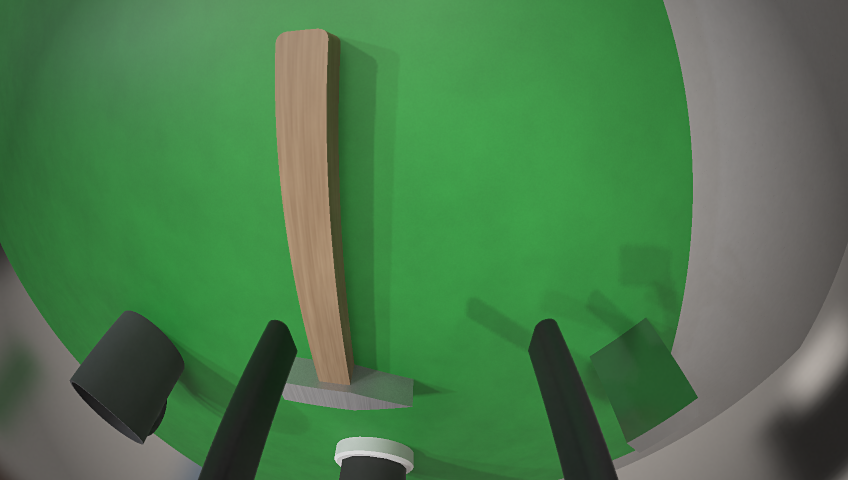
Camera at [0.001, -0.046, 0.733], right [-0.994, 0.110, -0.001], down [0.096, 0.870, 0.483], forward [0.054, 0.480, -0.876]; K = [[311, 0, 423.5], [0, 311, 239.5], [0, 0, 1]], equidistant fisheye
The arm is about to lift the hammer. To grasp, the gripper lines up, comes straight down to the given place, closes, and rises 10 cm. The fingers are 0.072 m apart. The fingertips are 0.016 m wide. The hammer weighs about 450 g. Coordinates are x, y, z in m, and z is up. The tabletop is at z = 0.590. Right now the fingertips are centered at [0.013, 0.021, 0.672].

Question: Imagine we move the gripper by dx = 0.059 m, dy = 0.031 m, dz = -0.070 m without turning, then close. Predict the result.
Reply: It swings in the fingers, since they grip too far from its center of mass.

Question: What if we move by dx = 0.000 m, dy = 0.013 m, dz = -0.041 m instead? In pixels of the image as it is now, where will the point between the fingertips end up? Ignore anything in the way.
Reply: [417, 291]

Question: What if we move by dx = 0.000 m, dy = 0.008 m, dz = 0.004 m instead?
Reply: [413, 370]
